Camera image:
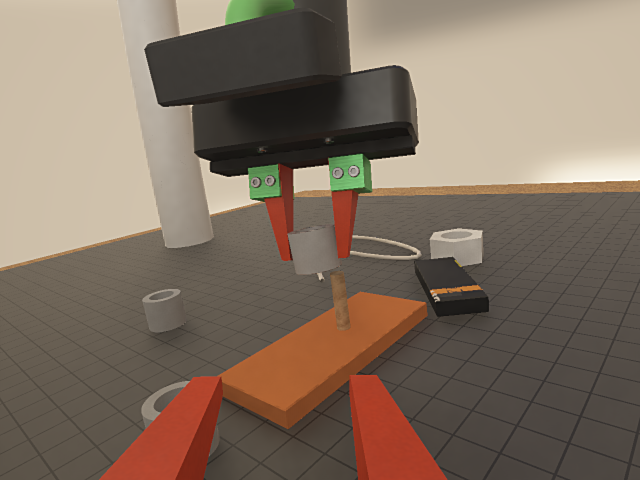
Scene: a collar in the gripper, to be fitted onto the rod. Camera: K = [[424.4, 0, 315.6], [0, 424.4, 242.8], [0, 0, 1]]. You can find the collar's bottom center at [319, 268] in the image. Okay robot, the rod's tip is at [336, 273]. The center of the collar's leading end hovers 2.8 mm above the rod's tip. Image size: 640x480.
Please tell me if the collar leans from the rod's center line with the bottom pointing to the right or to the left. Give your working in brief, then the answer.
Bottom at [319, 268]
20 mm back along its center line: [311, 231]
If it were straight, that would be at [313, 231]
The difference has a component of 2.6 px to the left
At about 1.91 px/mm, that's 2.6 / 1.91 = 1.4 mm
Its upper end leans asin(1.4 / 20) = 4° that way, so its bottom points to the right
=> Right

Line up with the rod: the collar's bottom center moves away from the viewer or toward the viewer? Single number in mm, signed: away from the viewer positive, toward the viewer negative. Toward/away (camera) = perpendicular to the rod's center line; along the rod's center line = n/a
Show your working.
Bottom at [319, 268], rod at [336, 273]
Gap along the axis ≈ 2.8 mm
Pushed straight on, it lands at [319, 273]
Its miss has a component of 1.8 px away from the viewer
Scale that way ≈ 0.58 px/mm
Offset = 1.8 / 0.58 = 3.1 mm
=> -3.1

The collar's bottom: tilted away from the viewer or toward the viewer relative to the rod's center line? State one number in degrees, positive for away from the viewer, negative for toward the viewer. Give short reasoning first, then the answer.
If it were straight, the collar would be seen about 73° from end-on
It's seen about 79° from end-on
Its upper end leans 79 - 73 = 6° away from the viewer, so its bottom points toward the viewer
=> -6

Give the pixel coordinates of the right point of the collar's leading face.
[342, 263]

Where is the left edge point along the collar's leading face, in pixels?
[296, 273]

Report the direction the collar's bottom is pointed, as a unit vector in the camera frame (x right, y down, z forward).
[0.20, 0.97, 0.13]

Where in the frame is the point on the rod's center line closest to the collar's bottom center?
[336, 267]
